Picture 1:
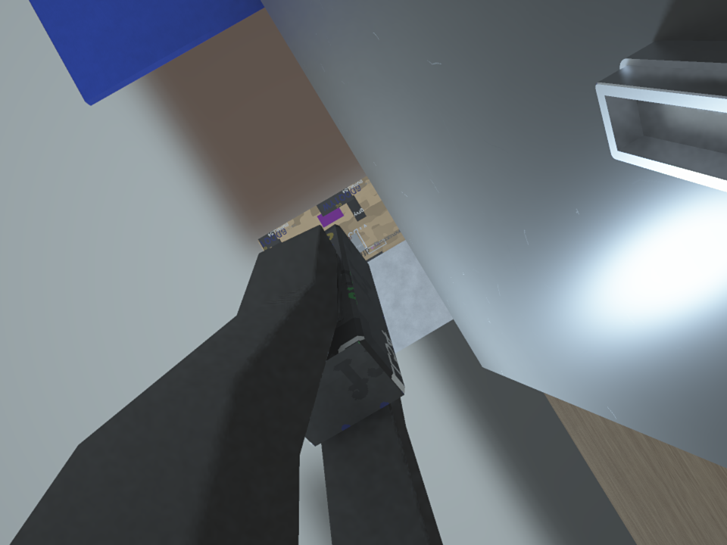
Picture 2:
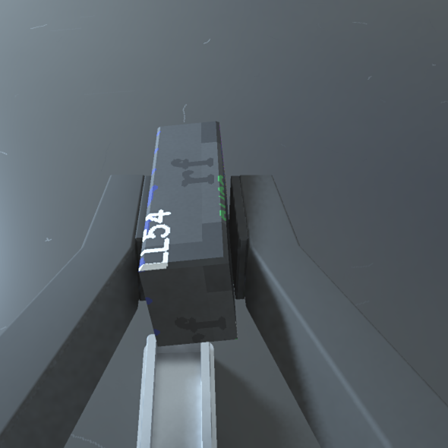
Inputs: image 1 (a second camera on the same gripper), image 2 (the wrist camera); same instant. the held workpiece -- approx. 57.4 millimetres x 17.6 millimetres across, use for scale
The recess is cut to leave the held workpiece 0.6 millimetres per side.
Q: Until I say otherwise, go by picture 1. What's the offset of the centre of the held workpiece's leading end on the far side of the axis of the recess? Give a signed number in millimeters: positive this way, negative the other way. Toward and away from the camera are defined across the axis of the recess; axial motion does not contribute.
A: -1.2
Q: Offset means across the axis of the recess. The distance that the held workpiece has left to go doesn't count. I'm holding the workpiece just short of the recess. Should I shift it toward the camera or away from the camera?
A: I should shift it away from the camera.
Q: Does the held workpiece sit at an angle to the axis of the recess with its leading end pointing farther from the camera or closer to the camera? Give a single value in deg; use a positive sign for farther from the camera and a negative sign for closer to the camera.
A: -12
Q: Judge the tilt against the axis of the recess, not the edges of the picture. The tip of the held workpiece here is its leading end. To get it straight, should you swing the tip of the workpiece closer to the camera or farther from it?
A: farther
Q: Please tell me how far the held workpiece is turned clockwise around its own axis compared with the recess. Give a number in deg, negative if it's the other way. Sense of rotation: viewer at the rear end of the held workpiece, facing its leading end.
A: 0
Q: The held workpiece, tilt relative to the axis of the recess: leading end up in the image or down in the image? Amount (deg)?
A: up, 1°
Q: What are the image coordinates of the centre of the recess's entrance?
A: (689, 140)
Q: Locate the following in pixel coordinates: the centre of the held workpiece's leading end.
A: (367, 293)
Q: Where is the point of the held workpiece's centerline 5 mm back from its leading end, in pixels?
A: (350, 304)
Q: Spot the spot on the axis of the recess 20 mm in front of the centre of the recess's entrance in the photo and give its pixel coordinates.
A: (622, 179)
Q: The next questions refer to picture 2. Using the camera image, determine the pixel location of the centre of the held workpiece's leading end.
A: (198, 255)
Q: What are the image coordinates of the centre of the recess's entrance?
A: (176, 412)
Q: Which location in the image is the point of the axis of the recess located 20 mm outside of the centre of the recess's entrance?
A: (175, 388)
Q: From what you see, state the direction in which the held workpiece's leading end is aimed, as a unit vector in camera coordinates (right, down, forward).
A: [0.09, 0.82, 0.56]
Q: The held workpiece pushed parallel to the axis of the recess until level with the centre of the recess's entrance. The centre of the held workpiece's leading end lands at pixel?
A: (196, 403)
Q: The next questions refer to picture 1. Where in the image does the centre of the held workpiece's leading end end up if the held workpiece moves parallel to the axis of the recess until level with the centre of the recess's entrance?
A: (674, 112)
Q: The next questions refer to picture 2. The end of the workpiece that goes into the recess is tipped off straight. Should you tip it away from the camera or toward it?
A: away
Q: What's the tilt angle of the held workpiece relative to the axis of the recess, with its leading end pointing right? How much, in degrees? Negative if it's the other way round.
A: +7
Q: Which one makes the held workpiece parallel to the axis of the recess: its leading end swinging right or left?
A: left
